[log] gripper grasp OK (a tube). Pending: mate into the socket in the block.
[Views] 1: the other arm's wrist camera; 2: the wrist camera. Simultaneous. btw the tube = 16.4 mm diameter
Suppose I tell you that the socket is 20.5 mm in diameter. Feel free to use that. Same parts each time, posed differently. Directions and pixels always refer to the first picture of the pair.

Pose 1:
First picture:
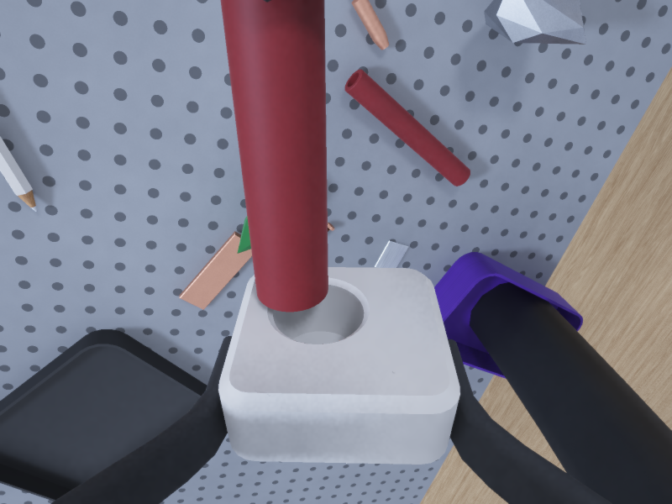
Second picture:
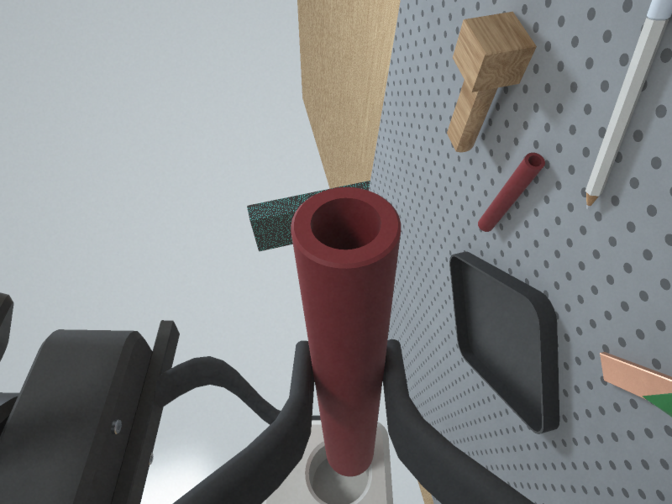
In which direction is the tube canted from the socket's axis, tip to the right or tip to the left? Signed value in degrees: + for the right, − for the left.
0.3
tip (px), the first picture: (292, 288)

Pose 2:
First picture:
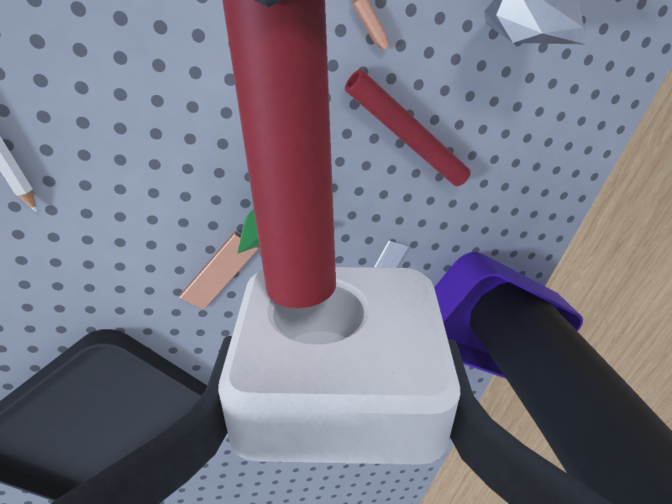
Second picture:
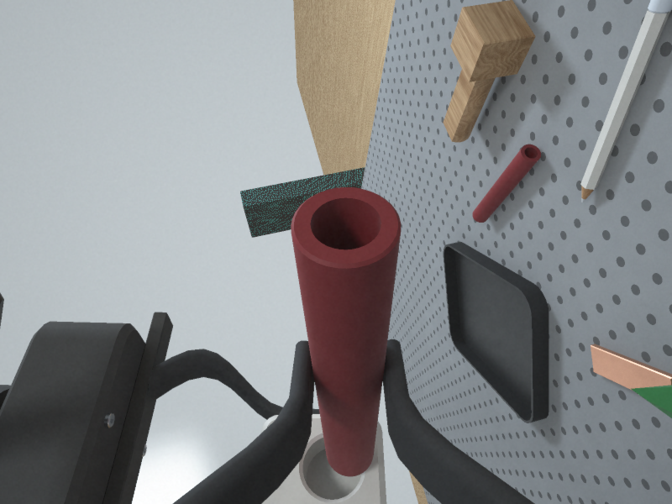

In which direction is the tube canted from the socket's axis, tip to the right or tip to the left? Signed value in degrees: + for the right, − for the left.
2.1
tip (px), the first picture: (301, 285)
